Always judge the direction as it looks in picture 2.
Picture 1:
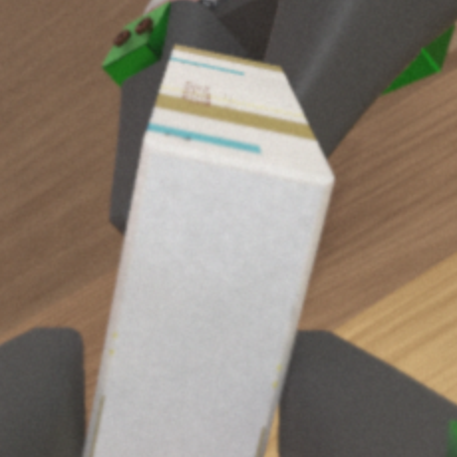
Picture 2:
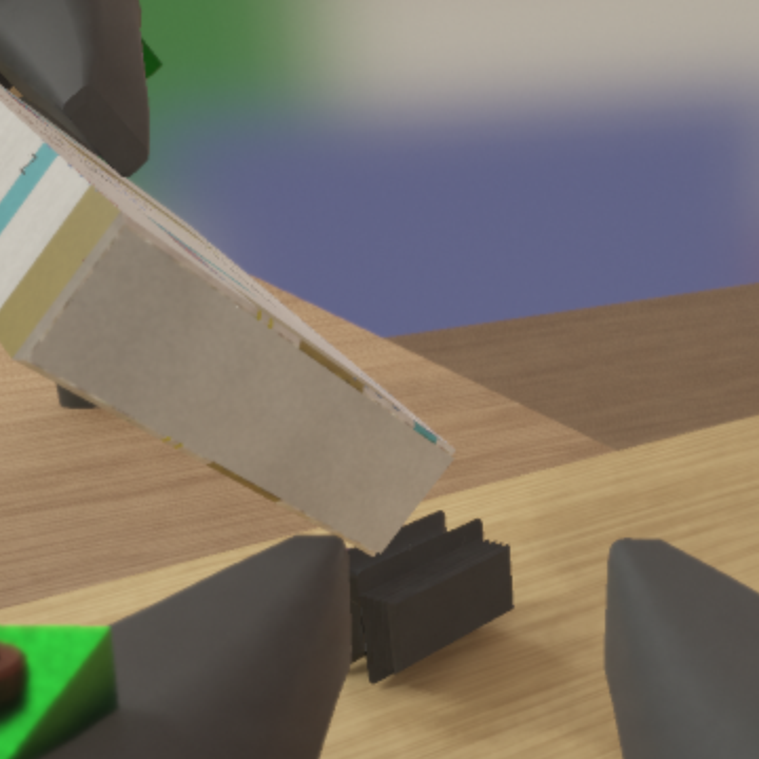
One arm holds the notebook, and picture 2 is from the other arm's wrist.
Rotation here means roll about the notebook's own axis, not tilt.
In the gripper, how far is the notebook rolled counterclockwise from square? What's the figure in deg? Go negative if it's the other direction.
+11
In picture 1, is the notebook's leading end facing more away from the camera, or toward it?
Away
